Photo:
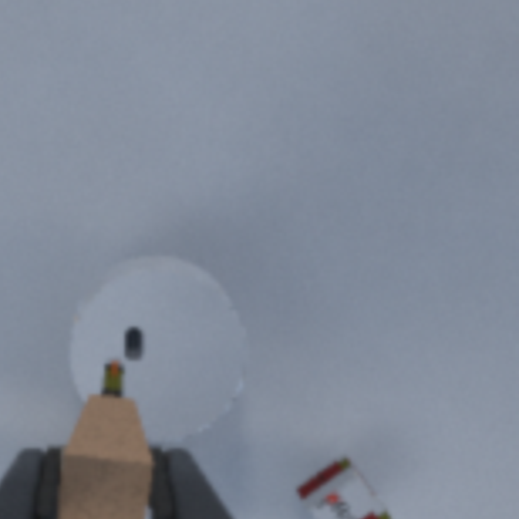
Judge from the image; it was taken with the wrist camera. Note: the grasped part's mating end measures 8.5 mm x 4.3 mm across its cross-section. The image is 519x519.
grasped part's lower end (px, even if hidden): (112, 372)
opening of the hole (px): (133, 344)
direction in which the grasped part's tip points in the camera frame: [0.03, -0.27, 0.96]
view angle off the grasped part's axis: 14.9 degrees
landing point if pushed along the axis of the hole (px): (113, 345)

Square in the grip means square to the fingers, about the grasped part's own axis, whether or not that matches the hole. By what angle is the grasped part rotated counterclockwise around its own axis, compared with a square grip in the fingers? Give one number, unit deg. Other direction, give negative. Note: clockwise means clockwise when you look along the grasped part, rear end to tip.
-6.5

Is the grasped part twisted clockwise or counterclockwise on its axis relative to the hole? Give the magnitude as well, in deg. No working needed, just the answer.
6.5 degrees clockwise

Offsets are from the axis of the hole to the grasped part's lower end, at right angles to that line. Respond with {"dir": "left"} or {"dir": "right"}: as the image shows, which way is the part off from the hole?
{"dir": "left"}

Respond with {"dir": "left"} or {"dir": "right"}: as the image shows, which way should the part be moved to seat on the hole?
{"dir": "right"}
